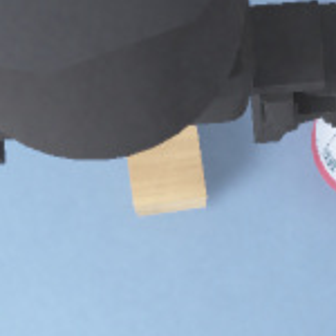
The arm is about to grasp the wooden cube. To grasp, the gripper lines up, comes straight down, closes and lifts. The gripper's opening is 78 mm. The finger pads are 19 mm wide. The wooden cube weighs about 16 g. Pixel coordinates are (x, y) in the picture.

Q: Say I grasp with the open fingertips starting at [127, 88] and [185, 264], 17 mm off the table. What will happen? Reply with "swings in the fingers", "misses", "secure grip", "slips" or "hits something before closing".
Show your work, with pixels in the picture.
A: Way in: clear.
The fingers overlap it by 13 mm from their tips.
Width at the pads: 32 mm
Once gripped, the pads press on it head-on.
Weight: about 16 g
Center of mass: [166, 172], 6 mm horizontally from the middle of where it's gripped
The pads can hold that.
Answer: secure grip
